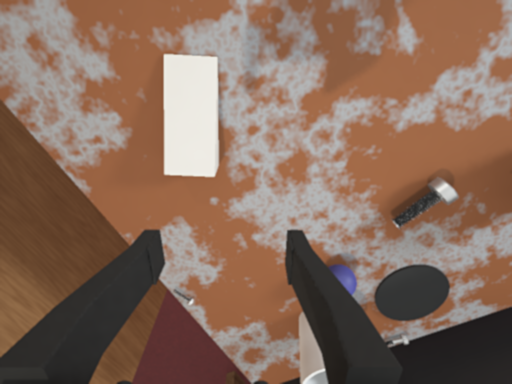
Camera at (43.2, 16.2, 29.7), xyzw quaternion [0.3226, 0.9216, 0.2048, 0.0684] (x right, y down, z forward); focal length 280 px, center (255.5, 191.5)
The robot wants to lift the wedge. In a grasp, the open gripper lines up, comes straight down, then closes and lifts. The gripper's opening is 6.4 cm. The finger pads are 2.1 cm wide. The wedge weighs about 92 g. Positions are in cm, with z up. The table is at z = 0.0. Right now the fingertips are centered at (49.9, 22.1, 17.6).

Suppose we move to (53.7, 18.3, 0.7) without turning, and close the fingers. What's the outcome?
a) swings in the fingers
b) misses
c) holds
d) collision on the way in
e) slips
c

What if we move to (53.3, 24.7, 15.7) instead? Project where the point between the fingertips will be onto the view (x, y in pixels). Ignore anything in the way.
(214, 281)

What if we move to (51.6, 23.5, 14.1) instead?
(225, 241)

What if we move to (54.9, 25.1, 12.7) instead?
(208, 267)

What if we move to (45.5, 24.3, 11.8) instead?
(301, 184)
